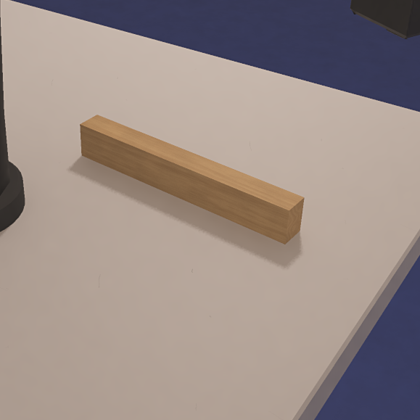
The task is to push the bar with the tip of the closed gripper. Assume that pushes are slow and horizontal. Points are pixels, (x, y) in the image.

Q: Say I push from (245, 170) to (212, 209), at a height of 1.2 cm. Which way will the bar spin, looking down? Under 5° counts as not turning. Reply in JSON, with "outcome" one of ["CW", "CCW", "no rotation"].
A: {"outcome": "CW"}
